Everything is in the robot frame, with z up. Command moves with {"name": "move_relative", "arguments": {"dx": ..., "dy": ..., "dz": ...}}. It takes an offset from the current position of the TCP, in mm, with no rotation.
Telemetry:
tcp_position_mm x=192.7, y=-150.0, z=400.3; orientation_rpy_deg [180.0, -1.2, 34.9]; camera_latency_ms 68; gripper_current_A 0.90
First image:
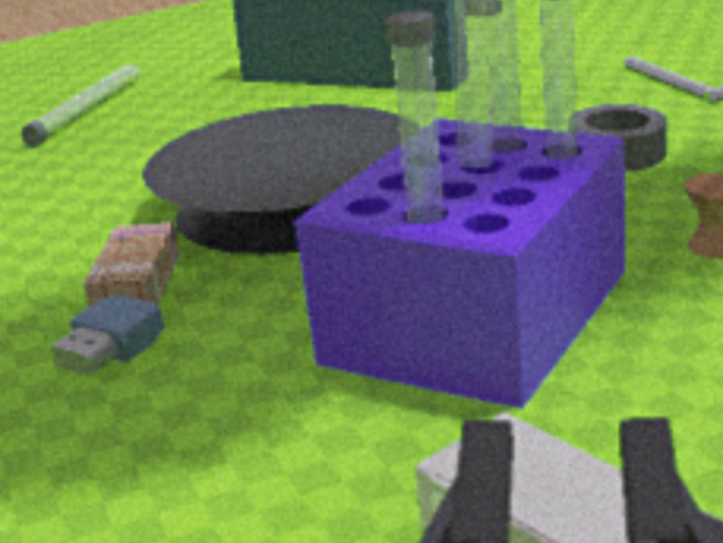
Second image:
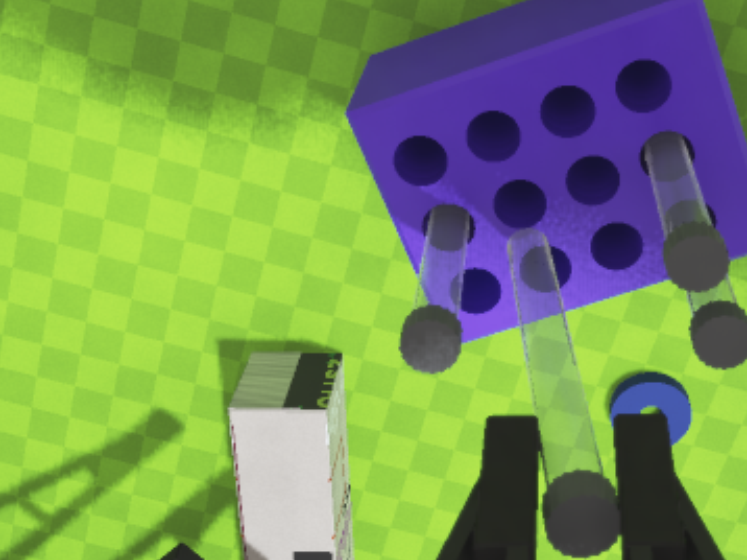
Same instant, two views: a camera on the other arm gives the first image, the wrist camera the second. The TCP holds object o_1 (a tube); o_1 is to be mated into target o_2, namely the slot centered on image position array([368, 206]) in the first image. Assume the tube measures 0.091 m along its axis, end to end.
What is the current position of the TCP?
x=192.7, y=-150.0, z=400.3
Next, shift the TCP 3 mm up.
{"name": "move_relative", "arguments": {"dx": 0.0, "dy": 0.0, "dz": 3.0}}
